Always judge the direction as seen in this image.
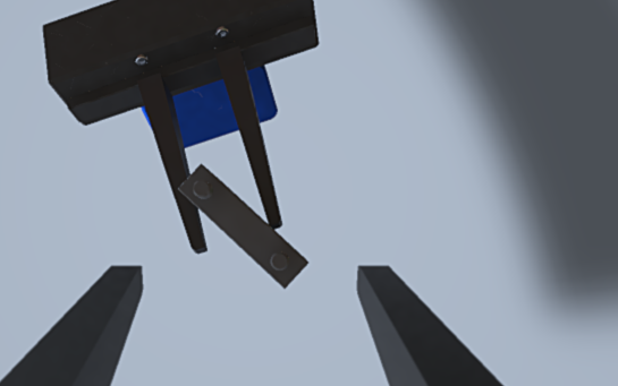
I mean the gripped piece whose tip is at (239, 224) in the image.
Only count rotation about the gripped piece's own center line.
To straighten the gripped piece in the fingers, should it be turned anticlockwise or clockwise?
Clockwise
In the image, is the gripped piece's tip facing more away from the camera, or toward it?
Toward
